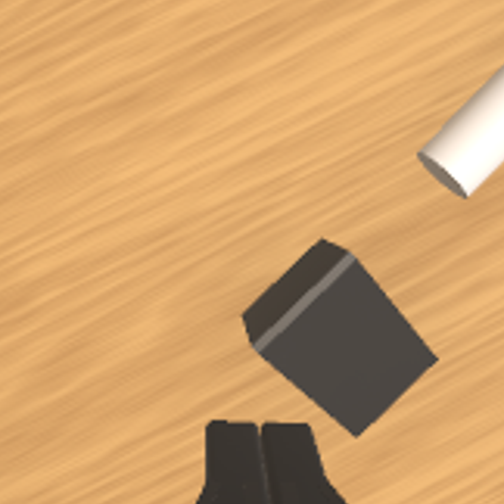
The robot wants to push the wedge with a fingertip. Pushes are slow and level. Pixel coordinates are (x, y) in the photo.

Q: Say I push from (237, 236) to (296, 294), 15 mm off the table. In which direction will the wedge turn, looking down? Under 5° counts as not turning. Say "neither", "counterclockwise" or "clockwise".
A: neither
